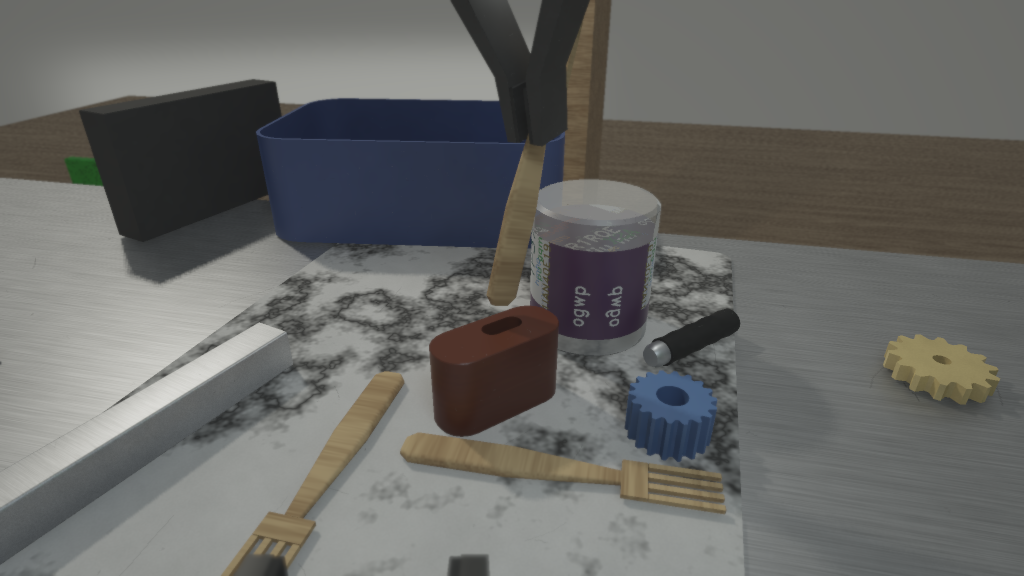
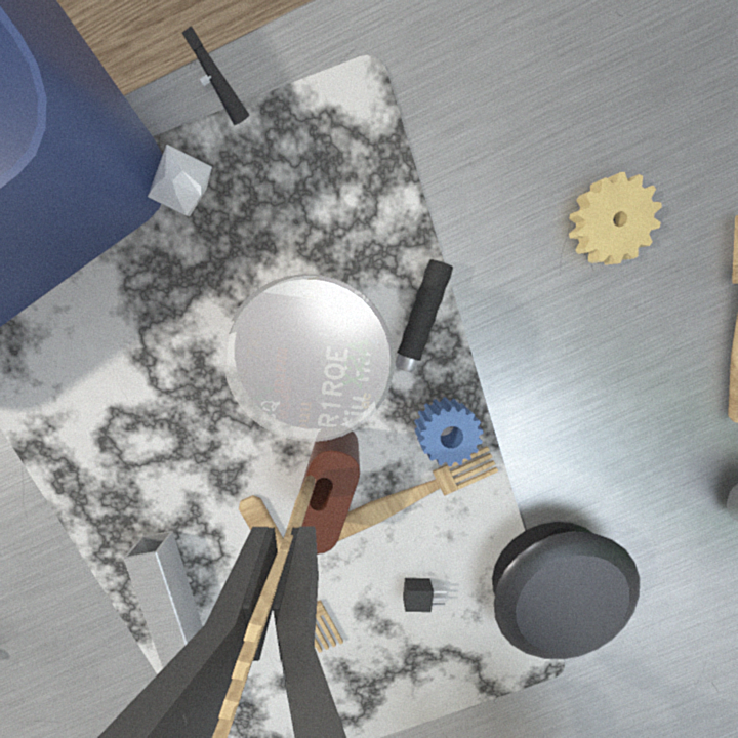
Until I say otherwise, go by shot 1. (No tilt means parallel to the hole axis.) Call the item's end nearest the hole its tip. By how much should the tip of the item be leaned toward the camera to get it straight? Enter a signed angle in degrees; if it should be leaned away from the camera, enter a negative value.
-13°

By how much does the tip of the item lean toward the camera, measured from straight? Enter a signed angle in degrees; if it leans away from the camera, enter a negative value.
13°

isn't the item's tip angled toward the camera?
yes

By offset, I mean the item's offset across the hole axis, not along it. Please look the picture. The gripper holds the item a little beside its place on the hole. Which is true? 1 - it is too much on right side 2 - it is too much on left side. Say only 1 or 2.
2

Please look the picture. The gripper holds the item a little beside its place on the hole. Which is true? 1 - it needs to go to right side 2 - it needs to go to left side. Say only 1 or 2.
1

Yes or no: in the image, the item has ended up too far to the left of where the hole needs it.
Yes

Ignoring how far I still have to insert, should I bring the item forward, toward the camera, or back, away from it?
I should bring it forward.

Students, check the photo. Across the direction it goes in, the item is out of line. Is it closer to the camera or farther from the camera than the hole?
Farther

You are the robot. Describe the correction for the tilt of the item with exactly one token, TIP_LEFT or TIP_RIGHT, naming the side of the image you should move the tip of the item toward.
TIP_RIGHT
